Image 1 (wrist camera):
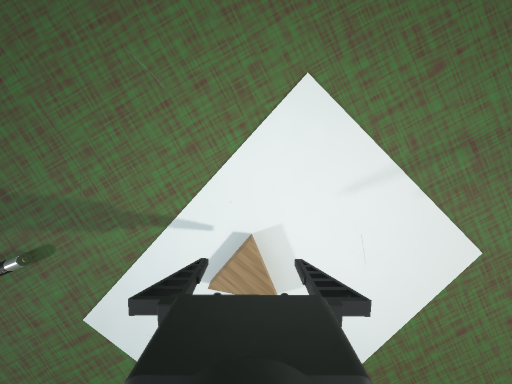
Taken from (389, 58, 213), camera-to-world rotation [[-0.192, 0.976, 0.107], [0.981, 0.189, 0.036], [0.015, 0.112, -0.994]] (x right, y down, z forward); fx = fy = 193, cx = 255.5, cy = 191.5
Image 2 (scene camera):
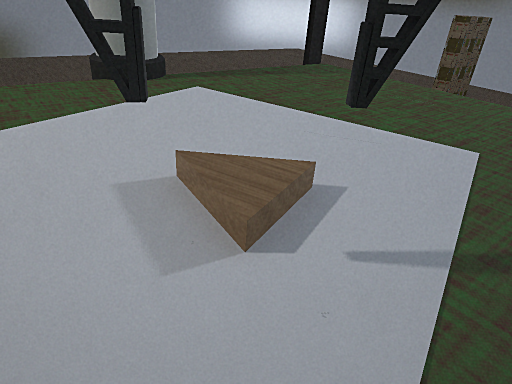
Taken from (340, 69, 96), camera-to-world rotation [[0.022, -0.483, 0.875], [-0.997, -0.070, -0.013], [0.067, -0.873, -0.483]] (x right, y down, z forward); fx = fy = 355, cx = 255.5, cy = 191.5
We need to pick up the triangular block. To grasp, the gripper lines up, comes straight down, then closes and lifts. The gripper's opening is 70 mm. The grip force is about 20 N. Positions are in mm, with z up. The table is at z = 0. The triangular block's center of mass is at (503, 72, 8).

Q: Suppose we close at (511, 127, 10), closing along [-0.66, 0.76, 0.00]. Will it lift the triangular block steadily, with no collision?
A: No.
